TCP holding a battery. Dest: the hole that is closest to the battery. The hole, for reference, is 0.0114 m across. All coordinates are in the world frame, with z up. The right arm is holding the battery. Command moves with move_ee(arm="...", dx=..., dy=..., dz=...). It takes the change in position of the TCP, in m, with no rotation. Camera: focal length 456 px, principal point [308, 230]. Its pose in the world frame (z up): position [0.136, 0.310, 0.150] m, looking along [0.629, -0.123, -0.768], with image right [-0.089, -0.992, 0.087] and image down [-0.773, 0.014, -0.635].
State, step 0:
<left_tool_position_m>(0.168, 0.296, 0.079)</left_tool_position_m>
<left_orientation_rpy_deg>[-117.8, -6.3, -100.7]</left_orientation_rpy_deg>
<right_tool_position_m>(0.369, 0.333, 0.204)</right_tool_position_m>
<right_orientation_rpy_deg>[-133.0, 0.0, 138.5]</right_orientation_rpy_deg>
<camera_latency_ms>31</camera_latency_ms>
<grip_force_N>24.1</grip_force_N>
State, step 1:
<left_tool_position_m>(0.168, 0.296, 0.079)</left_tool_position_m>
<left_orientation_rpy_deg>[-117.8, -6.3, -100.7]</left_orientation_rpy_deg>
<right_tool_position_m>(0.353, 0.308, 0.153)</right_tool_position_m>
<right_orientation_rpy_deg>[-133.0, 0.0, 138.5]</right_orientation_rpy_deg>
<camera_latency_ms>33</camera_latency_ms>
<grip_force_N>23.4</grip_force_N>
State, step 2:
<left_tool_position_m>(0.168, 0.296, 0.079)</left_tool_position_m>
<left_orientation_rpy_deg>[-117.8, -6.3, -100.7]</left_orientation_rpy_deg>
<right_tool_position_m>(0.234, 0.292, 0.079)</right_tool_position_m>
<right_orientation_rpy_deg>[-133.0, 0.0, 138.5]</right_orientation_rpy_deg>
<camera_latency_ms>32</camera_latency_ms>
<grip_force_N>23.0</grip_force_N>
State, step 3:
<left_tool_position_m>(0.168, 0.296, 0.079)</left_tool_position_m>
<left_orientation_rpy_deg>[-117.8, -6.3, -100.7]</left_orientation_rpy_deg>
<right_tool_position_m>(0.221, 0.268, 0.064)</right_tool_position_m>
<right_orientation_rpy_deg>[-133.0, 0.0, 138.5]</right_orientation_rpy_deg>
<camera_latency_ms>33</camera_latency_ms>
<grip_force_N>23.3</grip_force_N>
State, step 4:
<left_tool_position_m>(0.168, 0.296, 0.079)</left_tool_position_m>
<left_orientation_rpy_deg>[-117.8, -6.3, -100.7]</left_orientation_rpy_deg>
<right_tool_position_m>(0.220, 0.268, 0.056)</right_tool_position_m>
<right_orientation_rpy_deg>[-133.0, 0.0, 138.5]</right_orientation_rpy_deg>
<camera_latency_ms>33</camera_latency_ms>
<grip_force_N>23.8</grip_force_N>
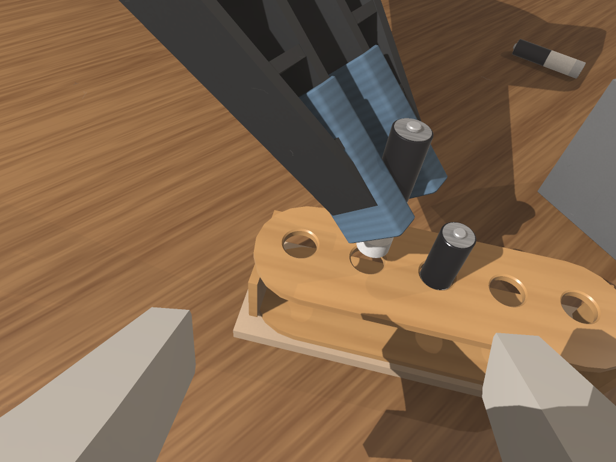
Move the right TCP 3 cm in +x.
move_ee(arm="right", dx=0.030, dy=0.000, dz=0.000)

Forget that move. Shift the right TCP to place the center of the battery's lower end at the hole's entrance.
move_ee(arm="right", dx=0.000, dy=0.000, dz=-0.007)
